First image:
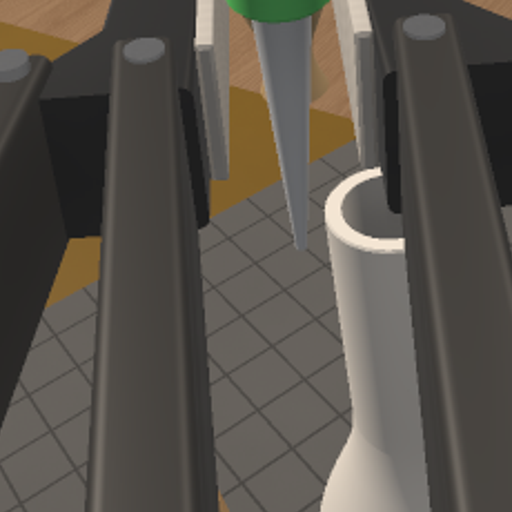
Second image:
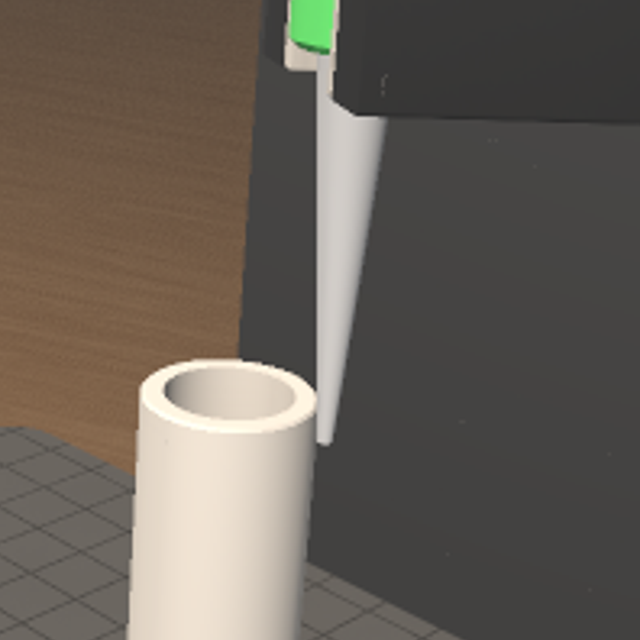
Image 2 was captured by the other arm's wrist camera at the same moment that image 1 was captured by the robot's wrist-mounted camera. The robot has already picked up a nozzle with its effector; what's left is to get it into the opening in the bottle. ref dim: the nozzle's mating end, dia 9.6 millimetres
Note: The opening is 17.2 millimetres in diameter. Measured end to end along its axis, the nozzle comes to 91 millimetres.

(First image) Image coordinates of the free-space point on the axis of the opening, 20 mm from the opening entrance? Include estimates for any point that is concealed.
(379, 110)
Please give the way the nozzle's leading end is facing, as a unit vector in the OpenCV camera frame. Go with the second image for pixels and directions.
[-0.07, 0.97, 0.24]
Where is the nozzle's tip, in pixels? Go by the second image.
(324, 441)
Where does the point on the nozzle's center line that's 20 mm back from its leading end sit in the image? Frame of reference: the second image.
(337, 283)
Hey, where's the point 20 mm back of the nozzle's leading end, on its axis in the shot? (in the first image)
(293, 151)
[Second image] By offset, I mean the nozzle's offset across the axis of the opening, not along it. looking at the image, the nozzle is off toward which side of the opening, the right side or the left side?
the right side
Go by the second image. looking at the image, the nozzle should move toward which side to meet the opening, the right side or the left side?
the left side
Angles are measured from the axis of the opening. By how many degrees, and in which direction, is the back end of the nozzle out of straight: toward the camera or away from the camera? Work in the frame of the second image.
3°, away from the camera
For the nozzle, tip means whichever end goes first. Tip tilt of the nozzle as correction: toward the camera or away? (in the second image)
As correction, the tip should be tilted 3° away from the camera.
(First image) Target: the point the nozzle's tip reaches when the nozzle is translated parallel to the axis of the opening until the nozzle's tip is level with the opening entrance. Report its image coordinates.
(301, 247)
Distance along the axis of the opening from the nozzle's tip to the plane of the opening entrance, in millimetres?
0 mm
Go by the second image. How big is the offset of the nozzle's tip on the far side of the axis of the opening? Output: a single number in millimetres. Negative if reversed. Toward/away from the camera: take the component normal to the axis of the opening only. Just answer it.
-13
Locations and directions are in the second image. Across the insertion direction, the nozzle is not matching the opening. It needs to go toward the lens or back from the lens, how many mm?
Back from the lens, 13 mm.
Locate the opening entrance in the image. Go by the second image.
(229, 392)
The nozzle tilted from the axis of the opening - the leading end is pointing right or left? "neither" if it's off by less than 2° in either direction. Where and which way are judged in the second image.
neither
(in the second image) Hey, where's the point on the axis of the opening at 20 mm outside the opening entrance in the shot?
(239, 246)
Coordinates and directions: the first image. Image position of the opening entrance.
(390, 205)
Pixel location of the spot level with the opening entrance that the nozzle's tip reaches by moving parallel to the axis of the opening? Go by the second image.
(324, 442)
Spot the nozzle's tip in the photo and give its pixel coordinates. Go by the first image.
(301, 246)
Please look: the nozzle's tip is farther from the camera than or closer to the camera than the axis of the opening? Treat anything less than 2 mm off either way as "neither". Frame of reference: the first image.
Closer
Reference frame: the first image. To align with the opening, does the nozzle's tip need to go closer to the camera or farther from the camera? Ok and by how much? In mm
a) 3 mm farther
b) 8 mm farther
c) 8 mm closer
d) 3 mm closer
b
